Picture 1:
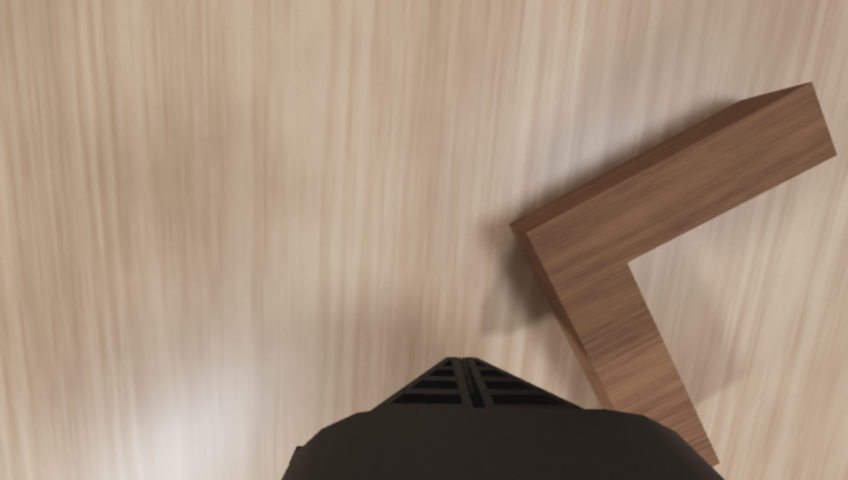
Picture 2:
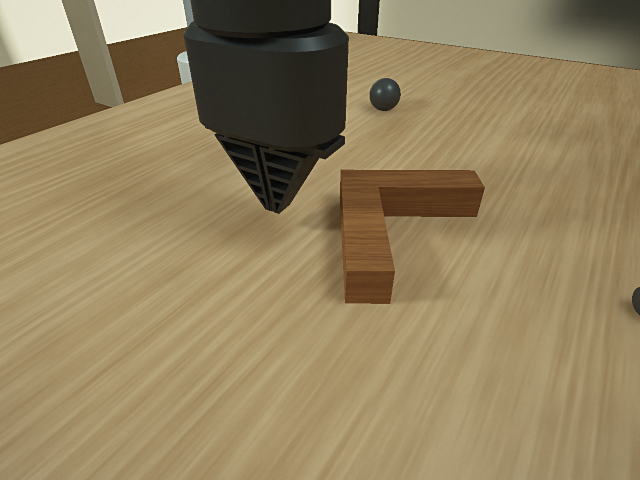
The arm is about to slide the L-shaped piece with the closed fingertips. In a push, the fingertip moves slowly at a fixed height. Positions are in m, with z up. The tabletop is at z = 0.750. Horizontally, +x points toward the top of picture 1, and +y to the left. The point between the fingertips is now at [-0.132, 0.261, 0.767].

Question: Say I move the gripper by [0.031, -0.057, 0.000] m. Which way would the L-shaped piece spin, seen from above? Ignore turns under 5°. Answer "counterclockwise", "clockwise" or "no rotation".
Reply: no rotation
